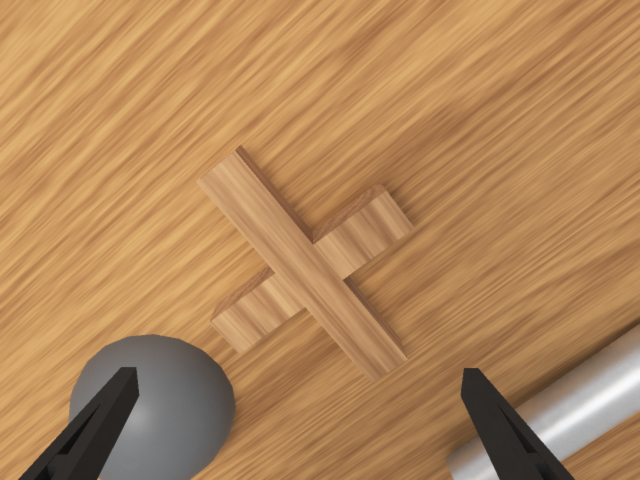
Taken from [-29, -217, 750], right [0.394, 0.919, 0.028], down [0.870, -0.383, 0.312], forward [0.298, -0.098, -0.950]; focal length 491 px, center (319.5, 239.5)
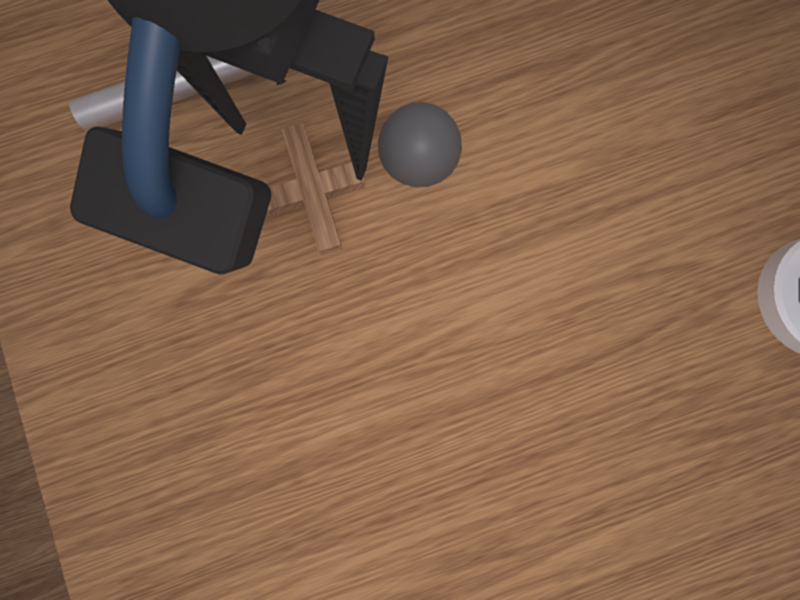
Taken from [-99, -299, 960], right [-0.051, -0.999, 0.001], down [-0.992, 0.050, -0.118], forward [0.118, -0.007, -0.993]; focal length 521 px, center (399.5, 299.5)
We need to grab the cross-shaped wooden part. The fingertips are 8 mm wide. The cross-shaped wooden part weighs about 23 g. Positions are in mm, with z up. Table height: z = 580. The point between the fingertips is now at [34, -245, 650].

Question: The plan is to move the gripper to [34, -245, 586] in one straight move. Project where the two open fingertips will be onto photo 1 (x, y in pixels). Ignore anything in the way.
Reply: [195, 277] and [408, 279]

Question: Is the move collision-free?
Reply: Yes.
